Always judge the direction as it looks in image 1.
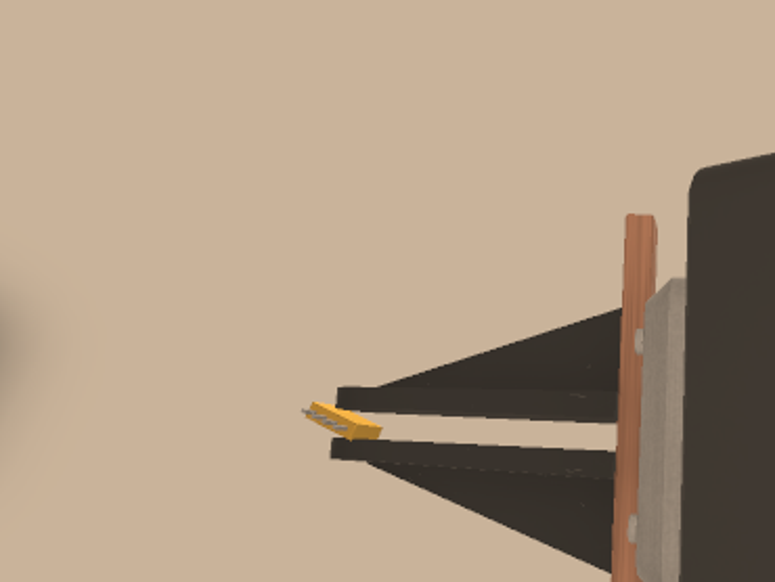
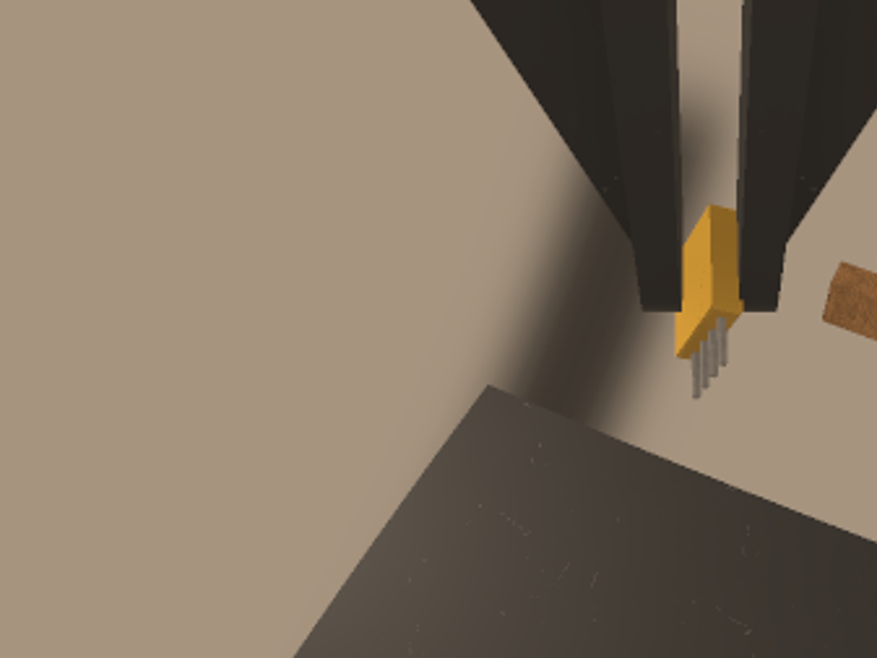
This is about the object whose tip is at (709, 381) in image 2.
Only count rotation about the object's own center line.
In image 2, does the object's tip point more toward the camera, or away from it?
Toward
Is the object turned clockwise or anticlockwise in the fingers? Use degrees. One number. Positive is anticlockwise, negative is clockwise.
-22
